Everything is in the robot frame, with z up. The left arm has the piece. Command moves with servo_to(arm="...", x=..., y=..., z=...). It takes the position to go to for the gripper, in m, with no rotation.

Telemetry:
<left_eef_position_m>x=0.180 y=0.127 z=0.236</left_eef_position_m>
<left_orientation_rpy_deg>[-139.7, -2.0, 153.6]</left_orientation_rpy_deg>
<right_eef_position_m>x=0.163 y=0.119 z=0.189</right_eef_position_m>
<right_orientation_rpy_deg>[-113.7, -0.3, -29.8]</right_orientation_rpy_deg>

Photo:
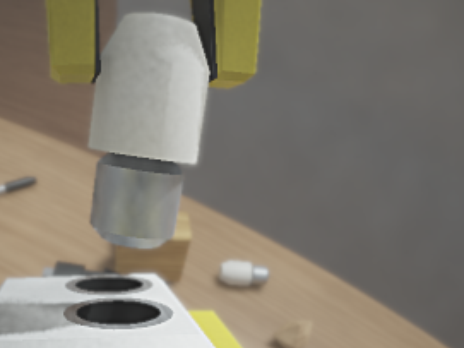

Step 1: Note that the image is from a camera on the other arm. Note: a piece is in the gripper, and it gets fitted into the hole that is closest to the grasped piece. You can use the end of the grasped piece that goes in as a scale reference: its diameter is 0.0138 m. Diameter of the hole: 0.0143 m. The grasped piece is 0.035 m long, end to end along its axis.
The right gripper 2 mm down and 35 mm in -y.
servo_to(arm="right", x=0.163, y=0.084, z=0.187)
